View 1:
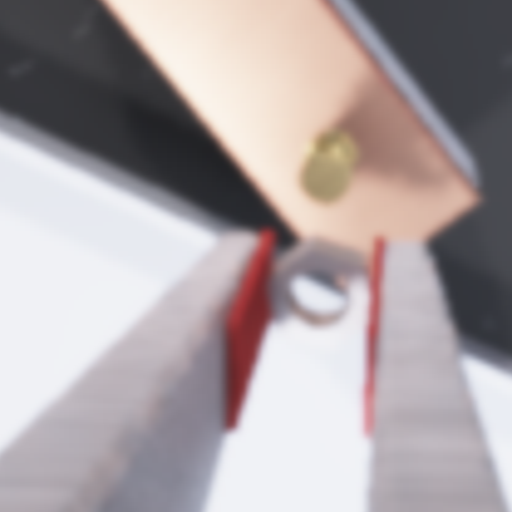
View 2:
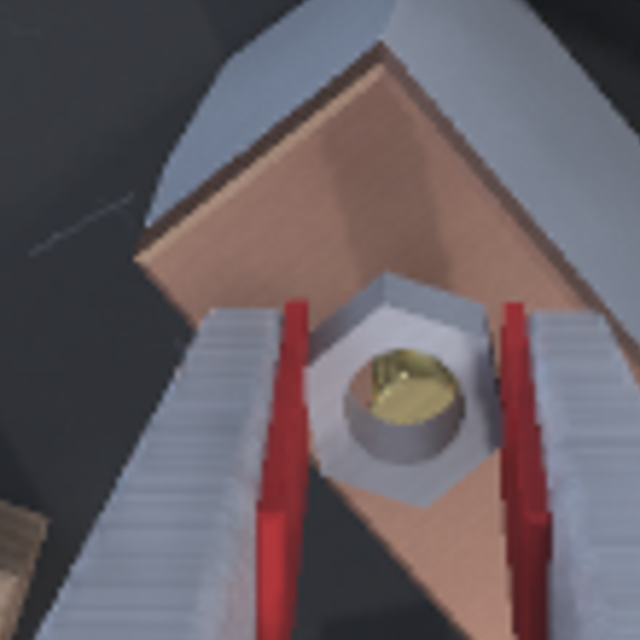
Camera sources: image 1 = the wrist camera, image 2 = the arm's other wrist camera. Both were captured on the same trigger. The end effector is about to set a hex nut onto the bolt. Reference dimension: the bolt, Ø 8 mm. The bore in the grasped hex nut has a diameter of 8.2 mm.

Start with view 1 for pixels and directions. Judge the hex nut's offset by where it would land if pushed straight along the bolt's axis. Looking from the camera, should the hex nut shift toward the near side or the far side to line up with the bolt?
Near side
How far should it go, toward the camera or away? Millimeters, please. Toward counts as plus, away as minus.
+10.1 mm
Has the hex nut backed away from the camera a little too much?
Yes
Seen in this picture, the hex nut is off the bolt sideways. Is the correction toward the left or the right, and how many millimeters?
Toward the left, 3.3 mm
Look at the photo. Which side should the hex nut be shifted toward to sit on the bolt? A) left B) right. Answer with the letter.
A
